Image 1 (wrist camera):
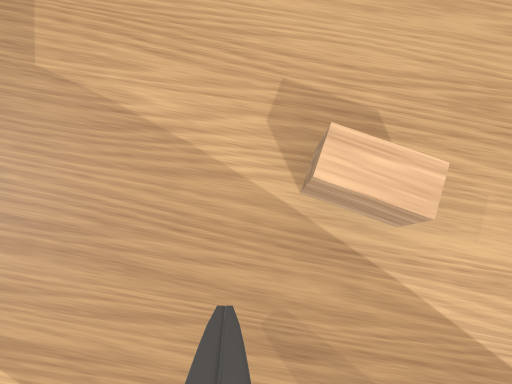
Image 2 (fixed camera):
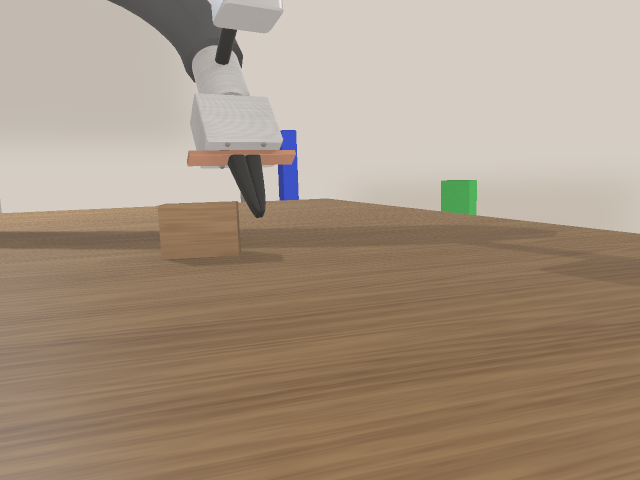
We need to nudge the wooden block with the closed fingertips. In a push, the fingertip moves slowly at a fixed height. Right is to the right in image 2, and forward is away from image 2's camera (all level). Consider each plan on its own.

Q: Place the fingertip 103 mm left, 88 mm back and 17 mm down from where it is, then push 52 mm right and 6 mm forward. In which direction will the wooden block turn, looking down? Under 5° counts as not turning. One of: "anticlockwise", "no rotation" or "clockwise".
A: no rotation

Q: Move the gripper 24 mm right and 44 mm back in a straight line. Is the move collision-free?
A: Yes.

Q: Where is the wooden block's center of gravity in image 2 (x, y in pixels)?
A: (201, 229)

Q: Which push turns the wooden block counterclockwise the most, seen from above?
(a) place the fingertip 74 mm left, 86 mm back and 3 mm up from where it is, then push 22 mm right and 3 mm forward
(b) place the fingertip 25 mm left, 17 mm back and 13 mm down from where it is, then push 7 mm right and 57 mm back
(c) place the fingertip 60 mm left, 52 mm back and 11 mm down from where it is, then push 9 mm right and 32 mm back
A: (c)
